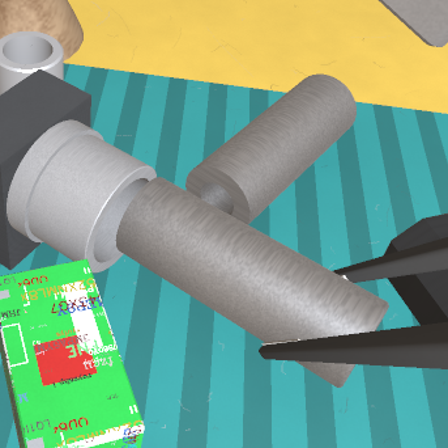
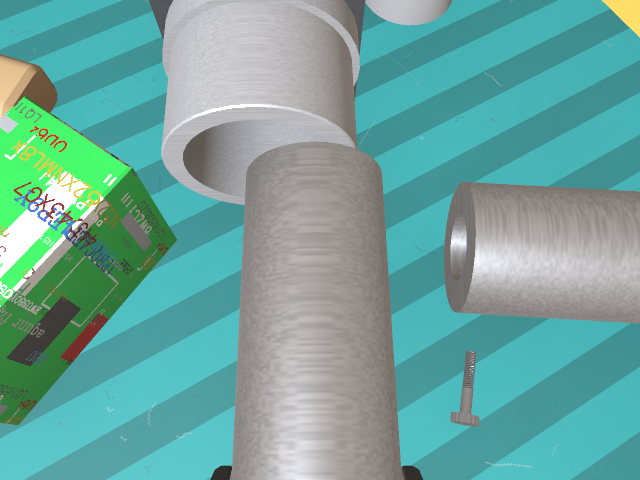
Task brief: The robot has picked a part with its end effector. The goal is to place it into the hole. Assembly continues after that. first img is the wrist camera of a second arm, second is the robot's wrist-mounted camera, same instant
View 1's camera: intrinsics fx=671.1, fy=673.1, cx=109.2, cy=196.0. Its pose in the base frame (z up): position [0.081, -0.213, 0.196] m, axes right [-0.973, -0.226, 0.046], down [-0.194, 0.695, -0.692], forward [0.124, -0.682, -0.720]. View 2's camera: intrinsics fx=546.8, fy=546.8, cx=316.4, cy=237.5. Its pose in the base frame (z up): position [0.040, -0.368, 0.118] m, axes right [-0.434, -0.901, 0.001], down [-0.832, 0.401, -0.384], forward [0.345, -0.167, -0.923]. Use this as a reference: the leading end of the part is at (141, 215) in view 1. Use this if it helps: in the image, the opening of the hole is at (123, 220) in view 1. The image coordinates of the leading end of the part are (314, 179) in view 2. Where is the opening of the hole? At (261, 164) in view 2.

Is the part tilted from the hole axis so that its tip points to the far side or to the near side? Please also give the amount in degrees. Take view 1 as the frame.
Far side, 1°
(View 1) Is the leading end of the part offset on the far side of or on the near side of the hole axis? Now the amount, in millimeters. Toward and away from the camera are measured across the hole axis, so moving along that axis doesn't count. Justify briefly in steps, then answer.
View 1: tip at (141, 215), hole at (123, 220)
View 2: tip at (314, 179), hole at (261, 164)
Let g be the gap along the axis, d the offset away from view 1's camera, and s the offset downward in view 1
s ≈ -5.7 mm
In view 1 it looks 5.4 mm out along the axis: 0.93 g + 0.36 d = 5.4
In view 2 it looks 13.5 mm across the axis (right is positive): 0.69 d - 0.73 s = 13.5
Solving: g = 0.6 mm, d = 13.5 mm
Answer: Far side, 13.5 mm
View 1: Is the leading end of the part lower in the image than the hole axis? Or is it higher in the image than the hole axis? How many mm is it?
Higher, 5.7 mm
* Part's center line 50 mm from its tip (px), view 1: (248, 277)
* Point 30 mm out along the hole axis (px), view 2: (259, 281)
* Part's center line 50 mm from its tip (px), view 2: (315, 378)
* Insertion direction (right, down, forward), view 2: [-0.03, -0.92, 0.38]
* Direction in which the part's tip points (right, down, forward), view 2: [-0.01, -0.92, 0.40]
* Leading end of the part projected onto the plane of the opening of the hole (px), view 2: (314, 177)
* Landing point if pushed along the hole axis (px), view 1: (140, 214)
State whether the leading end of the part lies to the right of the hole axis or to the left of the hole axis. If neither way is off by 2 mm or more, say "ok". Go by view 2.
Right
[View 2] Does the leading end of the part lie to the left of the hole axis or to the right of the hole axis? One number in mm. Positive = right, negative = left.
+13.1
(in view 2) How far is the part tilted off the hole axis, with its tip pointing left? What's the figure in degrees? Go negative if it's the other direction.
-1
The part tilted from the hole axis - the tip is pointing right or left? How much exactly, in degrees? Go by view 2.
Right, 1°
